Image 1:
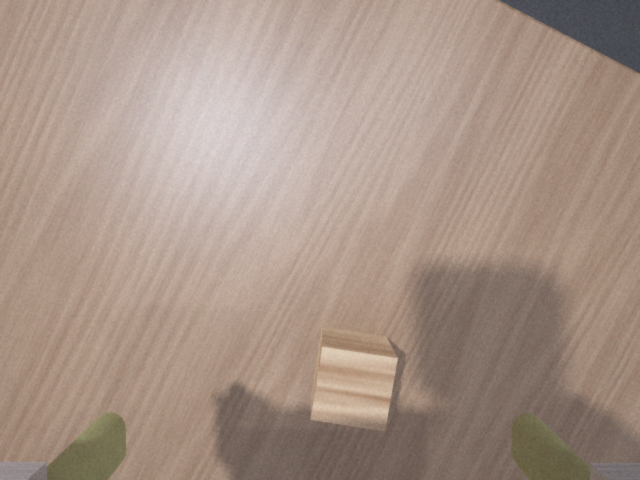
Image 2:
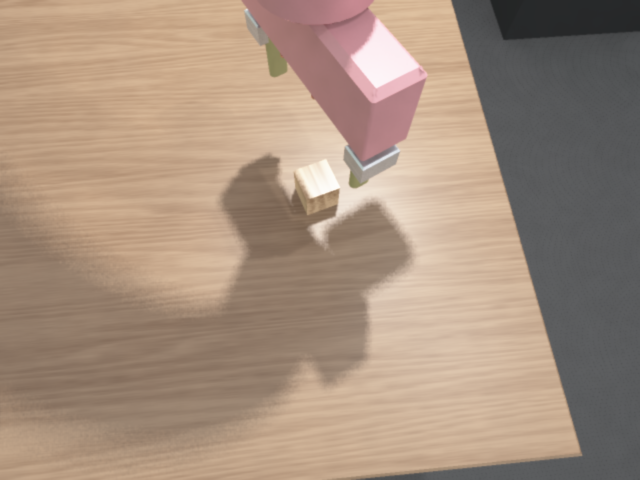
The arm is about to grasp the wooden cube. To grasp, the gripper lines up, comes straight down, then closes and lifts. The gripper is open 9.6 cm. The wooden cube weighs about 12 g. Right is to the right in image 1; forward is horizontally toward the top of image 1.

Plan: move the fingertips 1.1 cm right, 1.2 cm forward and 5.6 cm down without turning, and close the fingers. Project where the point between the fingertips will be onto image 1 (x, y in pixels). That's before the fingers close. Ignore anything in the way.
[348, 329]

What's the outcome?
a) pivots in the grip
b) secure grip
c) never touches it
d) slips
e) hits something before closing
d

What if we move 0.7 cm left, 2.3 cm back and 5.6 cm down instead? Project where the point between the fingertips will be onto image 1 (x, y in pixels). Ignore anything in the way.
[300, 418]

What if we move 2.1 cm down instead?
[318, 399]

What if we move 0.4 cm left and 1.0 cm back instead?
[302, 473]
